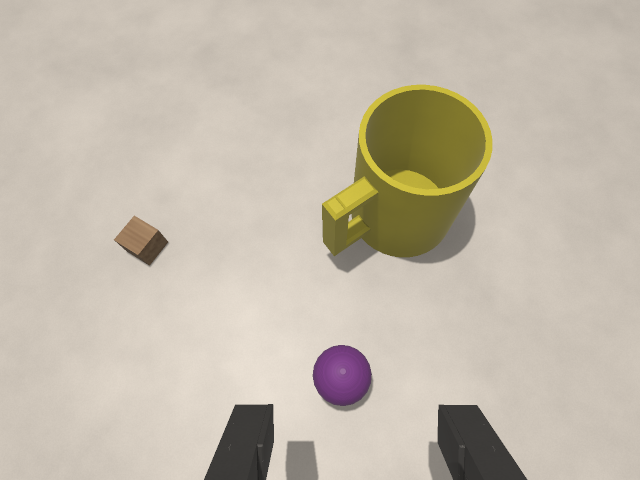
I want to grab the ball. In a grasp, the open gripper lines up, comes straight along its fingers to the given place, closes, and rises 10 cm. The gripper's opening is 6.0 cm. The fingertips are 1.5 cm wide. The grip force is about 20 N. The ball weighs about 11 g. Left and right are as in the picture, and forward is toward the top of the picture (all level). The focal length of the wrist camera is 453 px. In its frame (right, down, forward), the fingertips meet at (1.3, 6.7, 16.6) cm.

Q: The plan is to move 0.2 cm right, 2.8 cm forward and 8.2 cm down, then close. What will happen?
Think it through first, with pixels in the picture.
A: Open fingertips: (296, 370) and (404, 370)
Their height above the table: 2.1 cm
Way in: clear.
The fingers overlap it by 1.3 cm from their tips.
Width at the pads: 3.1 cm
Once gripped, the pads press on it about 15° from head-on.
Weight: about 11 g
Center of mass: (342, 374)
The pads can hold that.
Answer: It's held firmly, and lifts cleanly.
